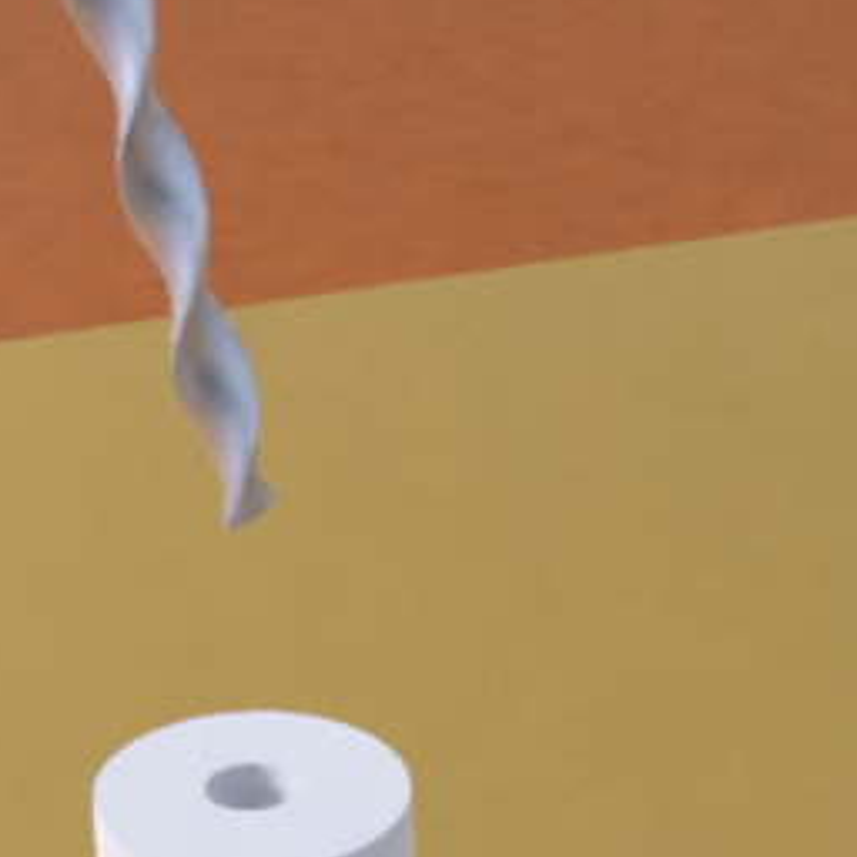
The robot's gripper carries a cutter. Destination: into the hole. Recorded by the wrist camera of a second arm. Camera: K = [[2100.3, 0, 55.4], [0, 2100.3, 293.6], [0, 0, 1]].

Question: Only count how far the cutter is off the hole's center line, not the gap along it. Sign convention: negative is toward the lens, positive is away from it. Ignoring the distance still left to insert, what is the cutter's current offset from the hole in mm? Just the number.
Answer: 6.7

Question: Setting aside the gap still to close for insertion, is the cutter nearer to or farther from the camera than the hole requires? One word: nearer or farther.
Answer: farther

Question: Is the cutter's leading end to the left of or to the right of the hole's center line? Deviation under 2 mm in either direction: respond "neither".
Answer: neither

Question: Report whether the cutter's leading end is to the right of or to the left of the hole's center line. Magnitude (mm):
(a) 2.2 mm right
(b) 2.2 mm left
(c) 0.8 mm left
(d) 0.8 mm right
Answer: d

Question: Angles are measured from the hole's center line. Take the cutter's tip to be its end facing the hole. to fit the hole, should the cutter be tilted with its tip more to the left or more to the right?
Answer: left

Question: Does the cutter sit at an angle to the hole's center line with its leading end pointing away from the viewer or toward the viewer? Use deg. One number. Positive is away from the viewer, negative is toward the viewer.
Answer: 2.9

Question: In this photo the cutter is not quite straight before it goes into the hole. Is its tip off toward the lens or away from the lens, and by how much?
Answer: Away from the lens, 2.9°

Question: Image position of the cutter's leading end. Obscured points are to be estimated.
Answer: [248, 511]

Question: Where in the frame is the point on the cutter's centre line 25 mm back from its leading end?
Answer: [123, 51]

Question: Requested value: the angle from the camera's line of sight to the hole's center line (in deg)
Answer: 60.6 deg

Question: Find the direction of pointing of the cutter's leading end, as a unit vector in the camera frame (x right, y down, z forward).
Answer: [0.27, 0.91, 0.30]

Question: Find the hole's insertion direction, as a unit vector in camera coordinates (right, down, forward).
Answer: [0.08, 0.96, 0.27]

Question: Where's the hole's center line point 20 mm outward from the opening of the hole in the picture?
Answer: [226, 410]

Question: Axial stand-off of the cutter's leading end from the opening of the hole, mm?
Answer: 12.1 mm

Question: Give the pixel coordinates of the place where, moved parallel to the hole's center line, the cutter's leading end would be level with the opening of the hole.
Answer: [261, 722]

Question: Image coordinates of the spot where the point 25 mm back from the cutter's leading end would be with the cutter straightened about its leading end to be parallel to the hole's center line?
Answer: [219, 30]
